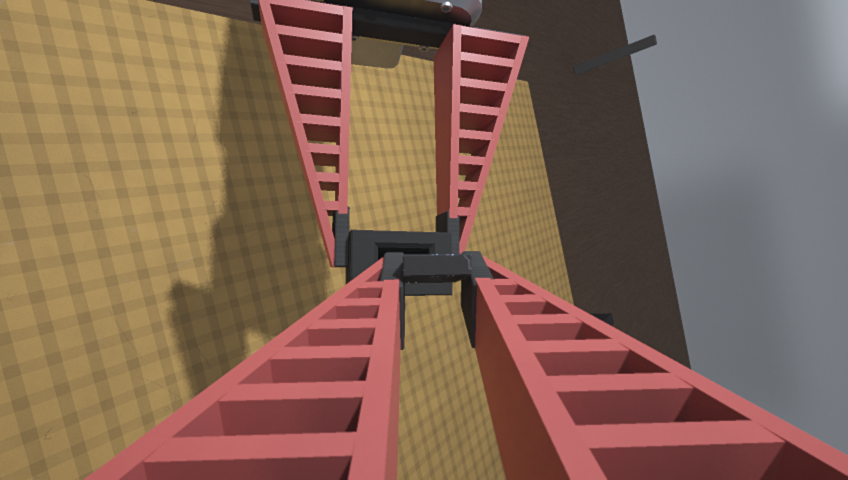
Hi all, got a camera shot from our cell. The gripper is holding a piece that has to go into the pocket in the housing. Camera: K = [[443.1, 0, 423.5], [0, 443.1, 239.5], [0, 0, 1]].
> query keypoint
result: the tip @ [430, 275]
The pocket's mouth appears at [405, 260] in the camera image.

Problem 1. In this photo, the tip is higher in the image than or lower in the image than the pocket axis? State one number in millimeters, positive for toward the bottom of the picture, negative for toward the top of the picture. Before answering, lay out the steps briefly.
Tip at [430, 275], pocket at [405, 260]
Gap along the axis ≈ 27.8 mm
Pushed straight in, it lands at [409, 278]
Its miss has a component of 18.2 px toward the bottom of the picture
Scale that way ≈ 2.6 px/mm
Offset = 18.2 / 2.6 = 7.0 mm
Answer: 7.0
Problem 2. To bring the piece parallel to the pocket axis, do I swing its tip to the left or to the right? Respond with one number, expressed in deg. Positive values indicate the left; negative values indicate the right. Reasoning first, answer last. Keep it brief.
Tip at [430, 275]
30 mm back along its center line: [434, 268]
If it were straight, that would be at [463, 269]
The difference has a component of 27.0 px to the left
At about 3.66 px/mm, that's 27.0 / 3.66 = 7.4 mm
Its back end leans asin(7.4 / 30) = 14° that way, so its tip points to the right
Answer: 14
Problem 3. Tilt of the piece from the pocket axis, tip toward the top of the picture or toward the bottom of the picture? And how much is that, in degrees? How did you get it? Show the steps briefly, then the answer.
Tip at [430, 275]
30 mm back along its center line: [434, 268]
If it were straight, that would be at [463, 269]
The difference has a component of 0.7 px toward the top of the picture
At about 3.86 px/mm, that's 0.7 / 3.86 = 0.2 mm
Its back end leans asin(0.2 / 30) = 0° that way
Answer: 0°
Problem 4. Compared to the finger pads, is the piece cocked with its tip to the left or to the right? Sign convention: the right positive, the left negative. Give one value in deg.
0
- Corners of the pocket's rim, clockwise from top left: [378, 246], [430, 247], [430, 273], [378, 272]
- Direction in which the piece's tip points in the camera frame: [-0.03, 0.13, 0.99]
